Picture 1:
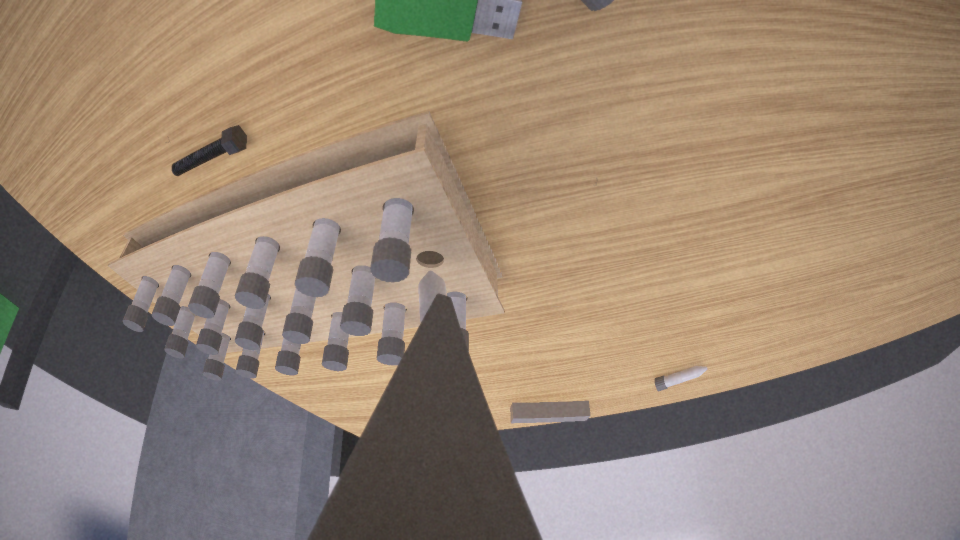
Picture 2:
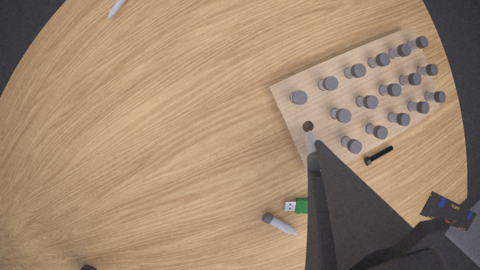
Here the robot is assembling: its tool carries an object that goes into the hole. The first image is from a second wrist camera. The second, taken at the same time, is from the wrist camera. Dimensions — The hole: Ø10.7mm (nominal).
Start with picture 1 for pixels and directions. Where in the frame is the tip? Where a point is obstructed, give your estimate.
(430, 273)
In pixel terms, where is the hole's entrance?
(430, 259)
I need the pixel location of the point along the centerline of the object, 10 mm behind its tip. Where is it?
(432, 288)
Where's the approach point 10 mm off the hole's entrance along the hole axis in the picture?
(428, 281)
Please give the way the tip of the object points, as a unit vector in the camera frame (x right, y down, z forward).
[-0.15, -0.52, 0.84]
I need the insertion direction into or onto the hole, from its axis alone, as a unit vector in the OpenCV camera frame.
[-0.02, -0.81, 0.59]
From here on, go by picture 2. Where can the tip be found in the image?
(309, 131)
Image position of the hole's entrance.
(308, 126)
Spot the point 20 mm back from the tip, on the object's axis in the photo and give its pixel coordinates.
(312, 144)
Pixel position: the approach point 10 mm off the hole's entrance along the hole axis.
(310, 128)
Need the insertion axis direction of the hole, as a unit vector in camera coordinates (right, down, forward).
[0.10, -0.17, 0.98]
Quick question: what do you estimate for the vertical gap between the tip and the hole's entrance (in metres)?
0.0087
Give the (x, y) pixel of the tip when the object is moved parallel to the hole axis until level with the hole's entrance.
(307, 130)
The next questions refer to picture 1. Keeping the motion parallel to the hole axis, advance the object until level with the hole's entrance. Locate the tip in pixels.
(431, 254)
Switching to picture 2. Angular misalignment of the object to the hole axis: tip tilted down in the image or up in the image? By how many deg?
23° up
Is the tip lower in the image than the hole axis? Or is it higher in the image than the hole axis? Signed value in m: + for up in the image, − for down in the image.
-0.0032
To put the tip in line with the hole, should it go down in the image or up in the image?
Up
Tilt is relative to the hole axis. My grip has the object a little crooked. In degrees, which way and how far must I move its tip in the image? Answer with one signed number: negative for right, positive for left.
4°
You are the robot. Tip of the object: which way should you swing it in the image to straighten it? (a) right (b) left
b
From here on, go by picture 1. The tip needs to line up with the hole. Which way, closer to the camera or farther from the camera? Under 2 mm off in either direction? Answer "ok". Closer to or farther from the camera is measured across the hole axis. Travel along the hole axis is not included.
Farther
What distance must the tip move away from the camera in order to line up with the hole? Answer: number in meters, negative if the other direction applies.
0.0032
